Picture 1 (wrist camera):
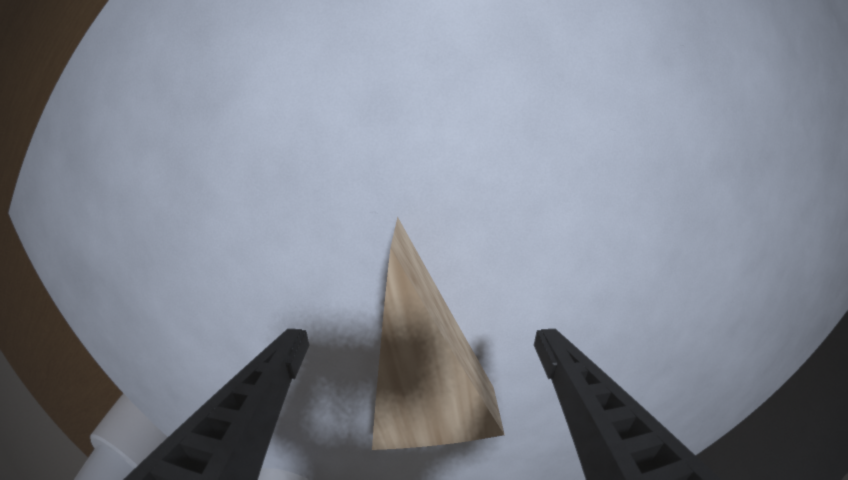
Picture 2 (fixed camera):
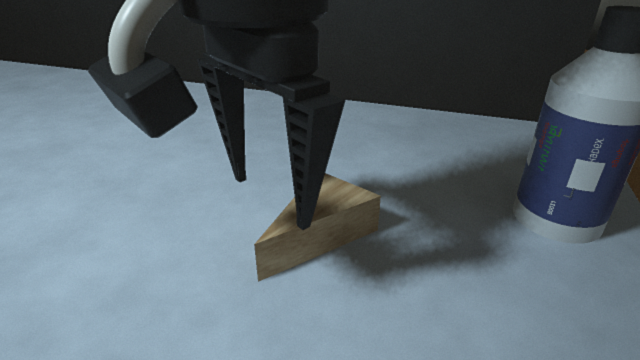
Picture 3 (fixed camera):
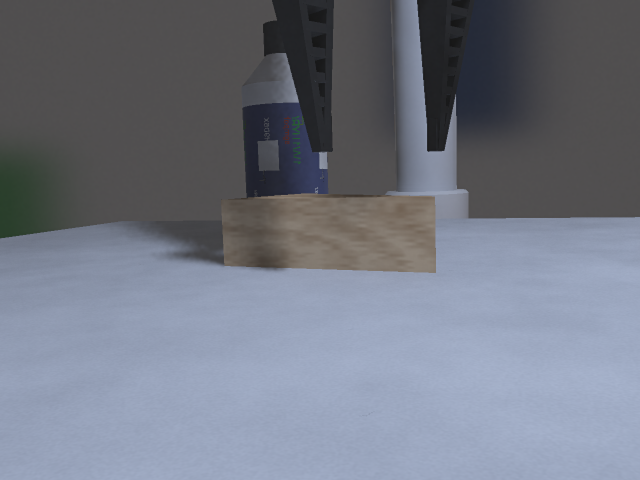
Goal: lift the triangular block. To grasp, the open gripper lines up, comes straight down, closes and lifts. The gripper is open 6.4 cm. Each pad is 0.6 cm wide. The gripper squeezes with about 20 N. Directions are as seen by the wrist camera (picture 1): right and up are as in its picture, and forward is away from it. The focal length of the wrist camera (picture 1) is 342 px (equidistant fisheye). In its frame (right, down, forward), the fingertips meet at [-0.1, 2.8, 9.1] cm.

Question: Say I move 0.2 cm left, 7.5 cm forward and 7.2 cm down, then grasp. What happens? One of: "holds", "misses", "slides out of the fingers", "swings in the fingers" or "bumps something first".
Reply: misses
